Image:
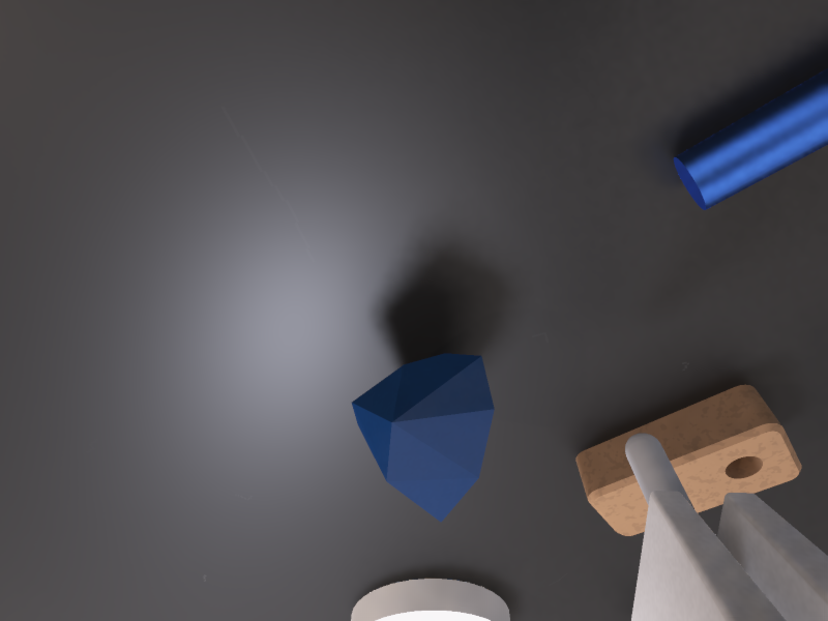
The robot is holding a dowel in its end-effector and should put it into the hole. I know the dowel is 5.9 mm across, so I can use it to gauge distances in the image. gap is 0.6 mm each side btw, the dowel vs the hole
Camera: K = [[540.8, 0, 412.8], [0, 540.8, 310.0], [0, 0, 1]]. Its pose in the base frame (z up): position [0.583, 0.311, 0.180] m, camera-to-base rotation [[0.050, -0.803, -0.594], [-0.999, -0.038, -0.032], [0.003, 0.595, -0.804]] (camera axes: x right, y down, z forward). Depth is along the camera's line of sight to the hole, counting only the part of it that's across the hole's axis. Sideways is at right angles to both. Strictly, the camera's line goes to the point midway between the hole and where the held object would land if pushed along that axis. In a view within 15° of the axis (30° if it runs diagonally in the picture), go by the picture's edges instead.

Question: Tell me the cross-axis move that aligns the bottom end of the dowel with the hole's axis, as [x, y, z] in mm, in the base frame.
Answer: [-16.0, -28.8, 0.0]
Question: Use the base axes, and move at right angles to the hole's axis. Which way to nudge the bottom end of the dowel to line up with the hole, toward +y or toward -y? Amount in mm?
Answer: -y, 28.8 mm
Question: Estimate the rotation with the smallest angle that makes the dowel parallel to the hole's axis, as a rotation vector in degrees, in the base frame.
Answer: [-2, 0, 0]
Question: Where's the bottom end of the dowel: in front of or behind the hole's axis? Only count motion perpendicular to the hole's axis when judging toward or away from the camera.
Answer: in front
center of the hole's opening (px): (743, 467)
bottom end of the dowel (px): (637, 437)
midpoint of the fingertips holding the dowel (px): (691, 562)
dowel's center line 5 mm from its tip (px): (648, 461)
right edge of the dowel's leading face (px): (644, 434)
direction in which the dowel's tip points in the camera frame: [-0.05, -0.60, 0.80]
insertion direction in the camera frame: [0.00, -0.59, 0.80]
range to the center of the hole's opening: 13.0 cm
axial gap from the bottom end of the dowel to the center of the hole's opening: 6.9 mm
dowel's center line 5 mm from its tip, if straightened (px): (647, 461)
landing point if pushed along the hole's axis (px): (624, 407)
